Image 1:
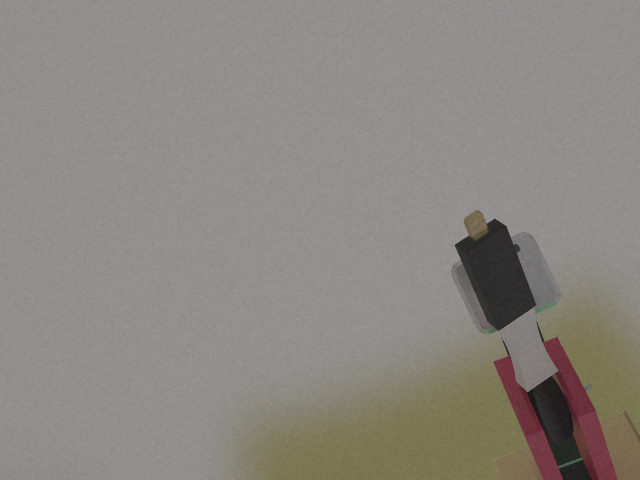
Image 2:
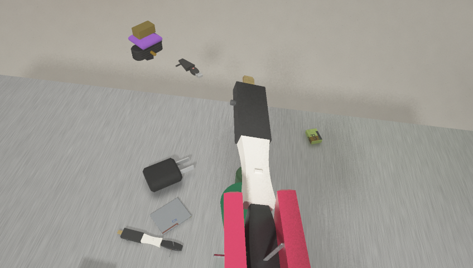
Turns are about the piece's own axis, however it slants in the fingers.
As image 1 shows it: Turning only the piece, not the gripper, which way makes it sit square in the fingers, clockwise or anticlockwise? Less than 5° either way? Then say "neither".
Clockwise
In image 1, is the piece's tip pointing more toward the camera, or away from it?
Toward
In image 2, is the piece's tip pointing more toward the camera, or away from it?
Away
